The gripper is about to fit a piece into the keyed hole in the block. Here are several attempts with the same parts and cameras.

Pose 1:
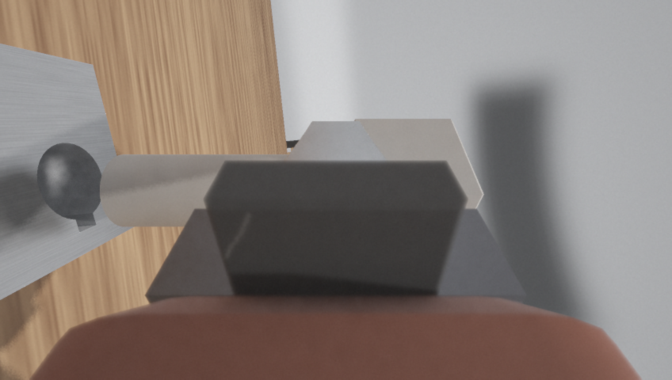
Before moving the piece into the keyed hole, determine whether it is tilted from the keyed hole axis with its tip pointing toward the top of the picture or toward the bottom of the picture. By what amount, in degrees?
5.8° up
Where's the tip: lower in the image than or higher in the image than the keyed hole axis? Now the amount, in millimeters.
5.3 mm lower
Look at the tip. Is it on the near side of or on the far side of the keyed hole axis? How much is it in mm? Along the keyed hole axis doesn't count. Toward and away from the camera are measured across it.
0.6 mm to the far side
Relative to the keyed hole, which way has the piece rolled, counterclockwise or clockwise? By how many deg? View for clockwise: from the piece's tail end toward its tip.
34.7° counterclockwise
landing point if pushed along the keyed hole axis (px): (78, 195)

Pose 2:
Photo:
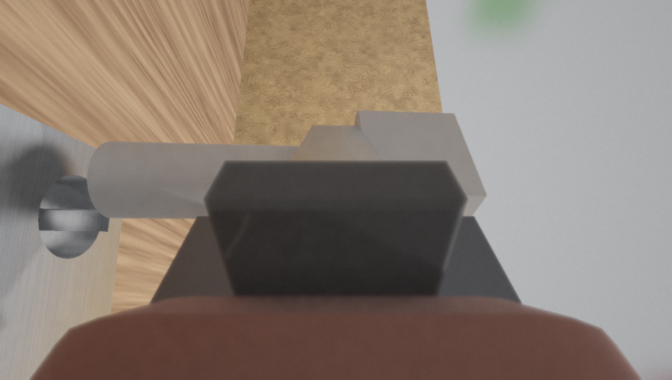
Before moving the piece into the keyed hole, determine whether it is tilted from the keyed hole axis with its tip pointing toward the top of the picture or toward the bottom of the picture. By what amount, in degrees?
0.0°
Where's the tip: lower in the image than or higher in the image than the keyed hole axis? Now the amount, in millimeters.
12.5 mm higher
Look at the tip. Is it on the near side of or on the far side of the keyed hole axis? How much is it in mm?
1.5 mm to the far side
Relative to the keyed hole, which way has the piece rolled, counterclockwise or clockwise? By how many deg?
27.1° clockwise
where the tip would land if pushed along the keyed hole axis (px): (79, 179)

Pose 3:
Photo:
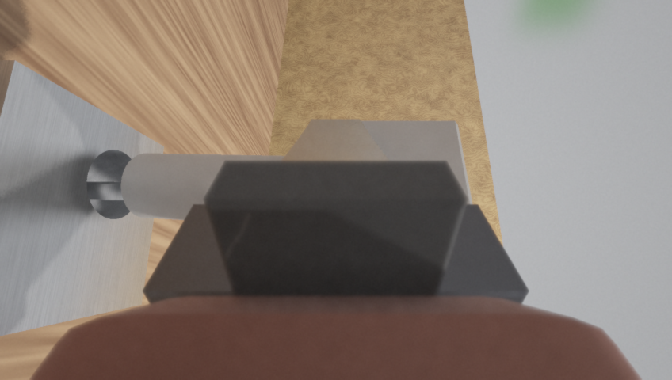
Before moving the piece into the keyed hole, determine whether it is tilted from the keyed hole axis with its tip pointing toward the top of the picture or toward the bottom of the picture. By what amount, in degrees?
1.2° up
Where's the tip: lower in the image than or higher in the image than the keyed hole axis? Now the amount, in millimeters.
0.2 mm lower
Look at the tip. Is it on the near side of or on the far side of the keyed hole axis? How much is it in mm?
2.5 mm to the far side
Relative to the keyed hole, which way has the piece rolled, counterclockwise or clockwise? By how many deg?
29.0° clockwise
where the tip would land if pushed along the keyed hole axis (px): (121, 185)

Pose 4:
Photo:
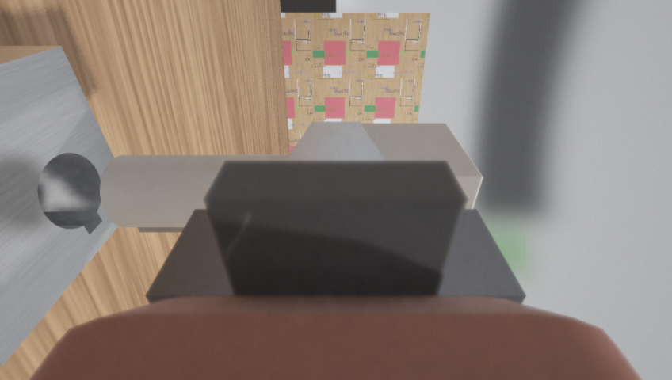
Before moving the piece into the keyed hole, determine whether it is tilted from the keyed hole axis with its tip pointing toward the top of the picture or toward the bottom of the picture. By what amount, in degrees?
0.0°
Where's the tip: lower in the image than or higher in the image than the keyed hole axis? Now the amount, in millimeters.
0.0 mm
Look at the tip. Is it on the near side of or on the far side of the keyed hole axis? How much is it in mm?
0.0 mm
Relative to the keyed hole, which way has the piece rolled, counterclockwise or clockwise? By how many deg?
0.0°
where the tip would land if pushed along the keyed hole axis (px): (73, 191)

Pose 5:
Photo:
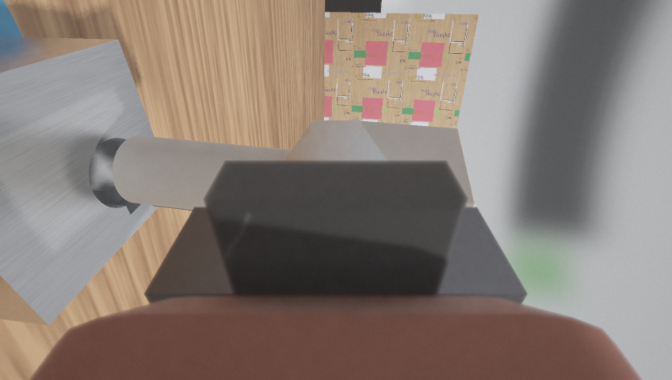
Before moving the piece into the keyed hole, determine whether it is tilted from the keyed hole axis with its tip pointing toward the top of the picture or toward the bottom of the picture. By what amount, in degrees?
1.9° up
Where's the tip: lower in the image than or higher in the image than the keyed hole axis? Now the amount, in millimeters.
2.0 mm higher
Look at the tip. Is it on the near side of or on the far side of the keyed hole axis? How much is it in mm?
1.0 mm to the near side
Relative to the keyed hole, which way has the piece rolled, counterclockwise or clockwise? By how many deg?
8.3° counterclockwise
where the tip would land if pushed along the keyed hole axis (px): (118, 168)

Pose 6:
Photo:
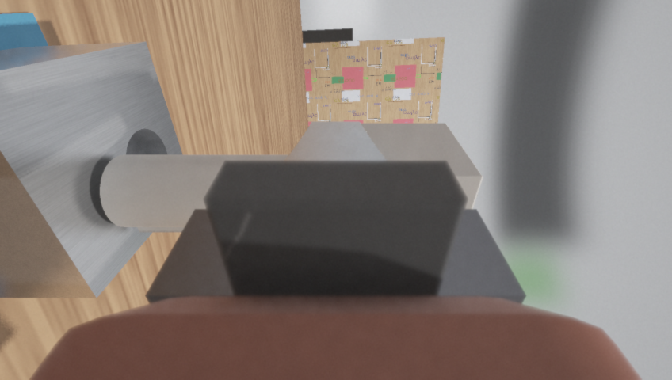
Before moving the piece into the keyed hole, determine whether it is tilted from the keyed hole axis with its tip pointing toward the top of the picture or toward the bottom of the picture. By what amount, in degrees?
1.2° up
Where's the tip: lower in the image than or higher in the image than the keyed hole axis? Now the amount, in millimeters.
11.1 mm lower
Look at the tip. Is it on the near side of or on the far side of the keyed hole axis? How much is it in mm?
19.3 mm to the near side
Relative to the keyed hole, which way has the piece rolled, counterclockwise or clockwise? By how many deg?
4.6° counterclockwise
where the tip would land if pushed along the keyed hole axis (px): (117, 191)

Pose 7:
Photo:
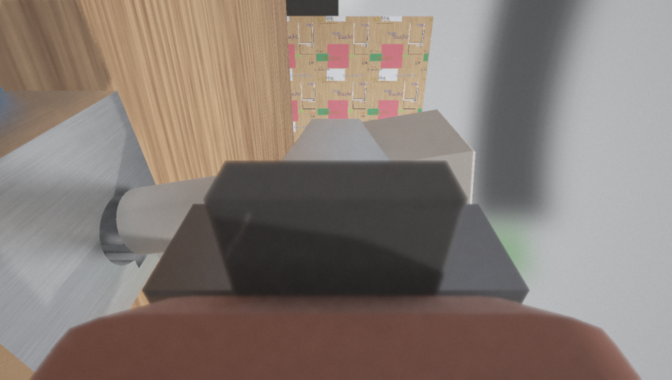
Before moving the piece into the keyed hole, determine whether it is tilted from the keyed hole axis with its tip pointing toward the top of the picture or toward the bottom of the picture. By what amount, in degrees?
7.7° down
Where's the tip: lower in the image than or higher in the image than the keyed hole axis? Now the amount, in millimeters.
2.7 mm higher
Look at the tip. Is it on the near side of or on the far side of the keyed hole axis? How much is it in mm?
3.0 mm to the far side
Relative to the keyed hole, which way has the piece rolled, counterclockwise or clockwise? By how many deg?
3.8° clockwise
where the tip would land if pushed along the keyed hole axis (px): (132, 220)

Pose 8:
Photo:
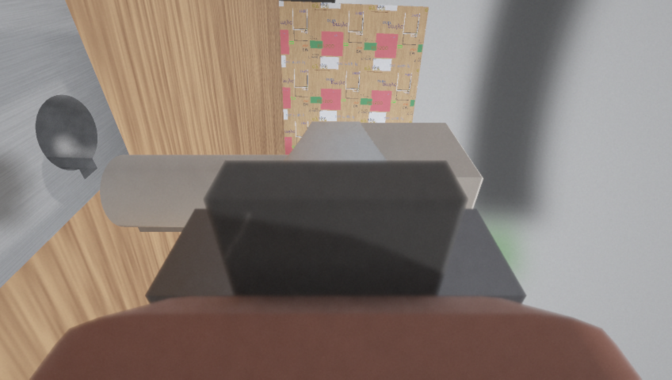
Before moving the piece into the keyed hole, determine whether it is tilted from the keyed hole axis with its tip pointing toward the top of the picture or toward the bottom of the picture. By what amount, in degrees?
1.6° down
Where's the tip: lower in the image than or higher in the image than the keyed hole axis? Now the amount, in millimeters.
20.5 mm lower
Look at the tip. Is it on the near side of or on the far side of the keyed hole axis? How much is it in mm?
4.8 mm to the near side
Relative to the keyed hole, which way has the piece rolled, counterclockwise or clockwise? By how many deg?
0.0°
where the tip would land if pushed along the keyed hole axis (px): (61, 189)
